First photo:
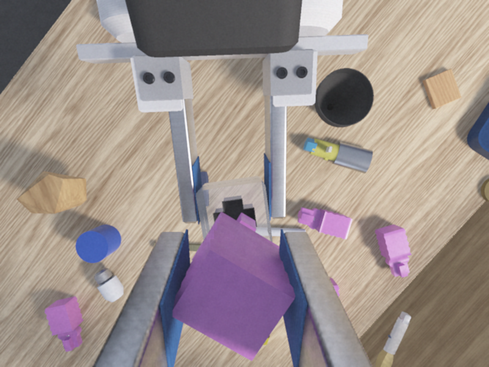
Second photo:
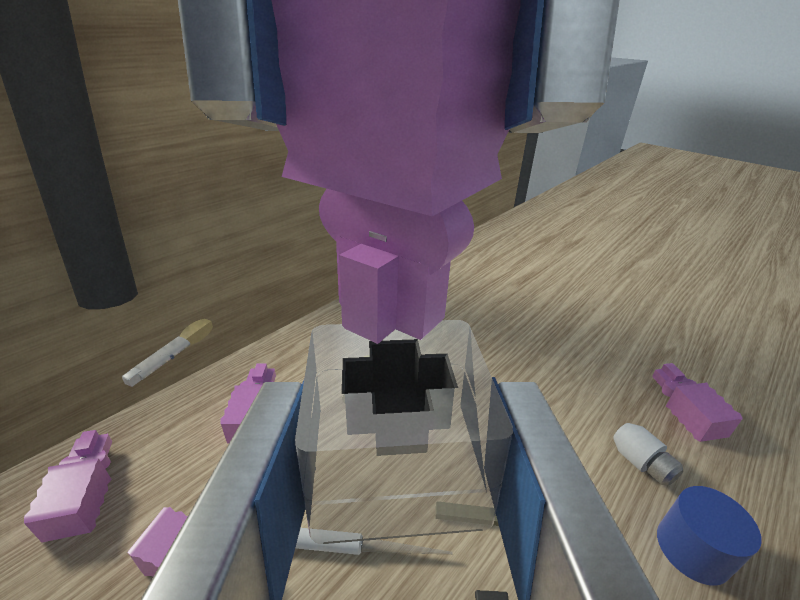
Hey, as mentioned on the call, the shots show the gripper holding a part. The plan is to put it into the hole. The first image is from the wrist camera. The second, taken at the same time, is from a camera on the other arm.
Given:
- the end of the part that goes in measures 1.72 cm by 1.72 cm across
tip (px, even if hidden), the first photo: (238, 232)
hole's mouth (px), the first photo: (235, 220)
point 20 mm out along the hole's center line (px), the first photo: (234, 234)
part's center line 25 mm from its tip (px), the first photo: (236, 255)
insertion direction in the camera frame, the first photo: [-0.02, -0.15, 0.99]
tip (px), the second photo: (390, 313)
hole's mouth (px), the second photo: (397, 372)
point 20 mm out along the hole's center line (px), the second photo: (399, 273)
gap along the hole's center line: 11 mm
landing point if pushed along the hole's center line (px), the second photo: (390, 364)
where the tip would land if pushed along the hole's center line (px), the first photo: (238, 224)
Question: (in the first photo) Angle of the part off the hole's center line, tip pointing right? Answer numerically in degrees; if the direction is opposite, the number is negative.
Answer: 1.3
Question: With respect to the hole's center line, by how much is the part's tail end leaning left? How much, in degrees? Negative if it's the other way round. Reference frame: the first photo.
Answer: 1.3
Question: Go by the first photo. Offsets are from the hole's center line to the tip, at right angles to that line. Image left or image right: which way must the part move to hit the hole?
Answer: Image left
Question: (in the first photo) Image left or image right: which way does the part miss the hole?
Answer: Image right
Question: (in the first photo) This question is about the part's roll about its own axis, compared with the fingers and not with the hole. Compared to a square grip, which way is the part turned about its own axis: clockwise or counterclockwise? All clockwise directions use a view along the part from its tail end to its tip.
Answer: clockwise
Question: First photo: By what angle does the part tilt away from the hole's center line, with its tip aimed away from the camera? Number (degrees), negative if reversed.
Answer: 1.4
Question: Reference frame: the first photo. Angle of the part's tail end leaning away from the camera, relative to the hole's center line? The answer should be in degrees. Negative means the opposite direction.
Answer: -1.4
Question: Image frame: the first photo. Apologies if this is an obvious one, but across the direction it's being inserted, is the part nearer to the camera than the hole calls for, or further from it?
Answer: further
